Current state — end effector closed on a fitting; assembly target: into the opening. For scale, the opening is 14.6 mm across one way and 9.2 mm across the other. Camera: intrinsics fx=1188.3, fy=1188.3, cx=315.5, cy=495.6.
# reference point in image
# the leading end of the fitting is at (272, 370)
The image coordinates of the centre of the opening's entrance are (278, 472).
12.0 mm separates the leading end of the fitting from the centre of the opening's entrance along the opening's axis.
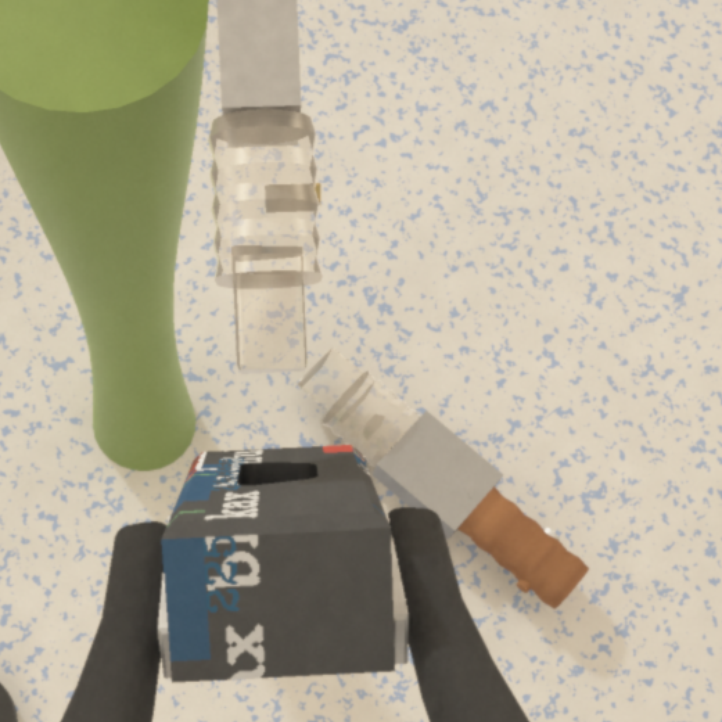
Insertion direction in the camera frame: [0.04, 0.98, 0.21]
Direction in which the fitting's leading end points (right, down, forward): [0.04, 1.00, 0.07]
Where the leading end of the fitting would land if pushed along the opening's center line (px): (277, 476)
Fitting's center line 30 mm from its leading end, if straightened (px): (258, 89)

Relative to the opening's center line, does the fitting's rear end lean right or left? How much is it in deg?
0 degrees

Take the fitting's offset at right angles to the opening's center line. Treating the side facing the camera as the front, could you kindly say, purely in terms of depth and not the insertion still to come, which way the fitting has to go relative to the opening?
Toward the back

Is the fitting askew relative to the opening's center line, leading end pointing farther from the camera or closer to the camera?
Closer

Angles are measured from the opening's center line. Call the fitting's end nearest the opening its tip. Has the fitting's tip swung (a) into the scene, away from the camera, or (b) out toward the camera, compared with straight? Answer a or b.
b
